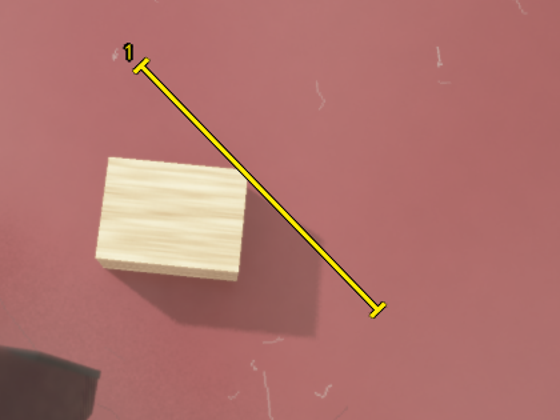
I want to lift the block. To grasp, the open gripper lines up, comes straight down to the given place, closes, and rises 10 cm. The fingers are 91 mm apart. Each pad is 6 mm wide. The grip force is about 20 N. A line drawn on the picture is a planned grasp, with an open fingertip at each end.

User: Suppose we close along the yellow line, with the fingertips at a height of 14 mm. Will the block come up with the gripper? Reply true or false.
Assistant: false
